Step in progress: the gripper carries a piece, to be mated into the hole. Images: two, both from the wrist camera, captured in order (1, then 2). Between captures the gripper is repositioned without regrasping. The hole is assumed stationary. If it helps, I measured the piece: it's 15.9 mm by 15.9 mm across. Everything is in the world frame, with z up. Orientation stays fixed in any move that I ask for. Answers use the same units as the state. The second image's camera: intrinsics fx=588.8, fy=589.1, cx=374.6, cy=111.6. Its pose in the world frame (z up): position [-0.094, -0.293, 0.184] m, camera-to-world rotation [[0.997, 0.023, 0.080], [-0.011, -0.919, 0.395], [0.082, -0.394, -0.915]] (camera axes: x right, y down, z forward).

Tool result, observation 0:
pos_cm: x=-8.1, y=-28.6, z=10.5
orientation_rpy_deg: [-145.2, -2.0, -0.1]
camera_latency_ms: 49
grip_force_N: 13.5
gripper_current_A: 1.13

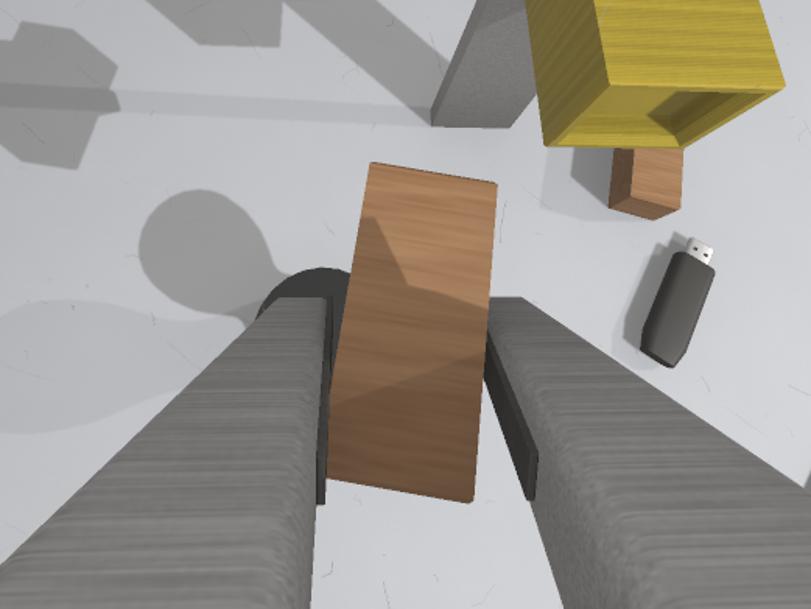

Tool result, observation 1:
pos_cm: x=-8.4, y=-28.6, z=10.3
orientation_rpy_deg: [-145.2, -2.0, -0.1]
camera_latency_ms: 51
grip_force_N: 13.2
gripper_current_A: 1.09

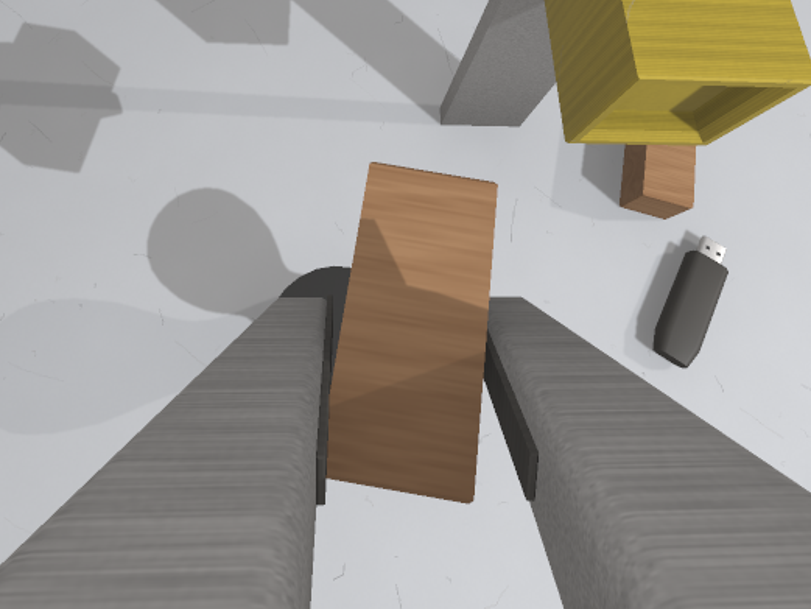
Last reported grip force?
13.2 N

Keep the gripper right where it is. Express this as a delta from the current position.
x=0.0, y=0.0, z=0.0

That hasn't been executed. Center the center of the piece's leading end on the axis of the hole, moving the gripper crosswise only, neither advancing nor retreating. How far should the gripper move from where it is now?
x=3.9, y=0.0, z=-0.1
